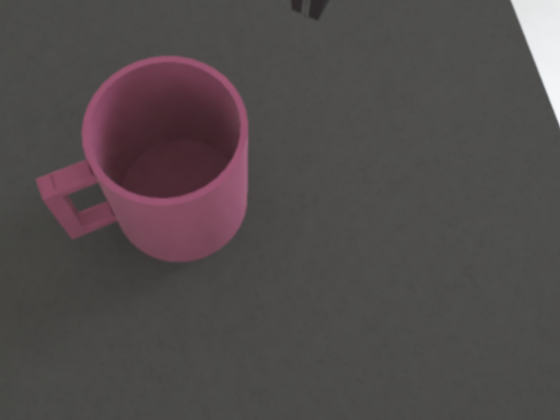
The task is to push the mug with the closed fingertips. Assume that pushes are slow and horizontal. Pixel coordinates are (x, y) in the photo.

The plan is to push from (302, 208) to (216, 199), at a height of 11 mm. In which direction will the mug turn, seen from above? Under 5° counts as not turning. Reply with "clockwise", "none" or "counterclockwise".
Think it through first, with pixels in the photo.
In the photo, it goes mostly left.
The center of mass is at (165, 175). Projected to the push's height, it's at (170, 195).
The push's line passes through the center of mass.
Pushing left, through the center of mass, slides it with almost no turn.
Answer: none
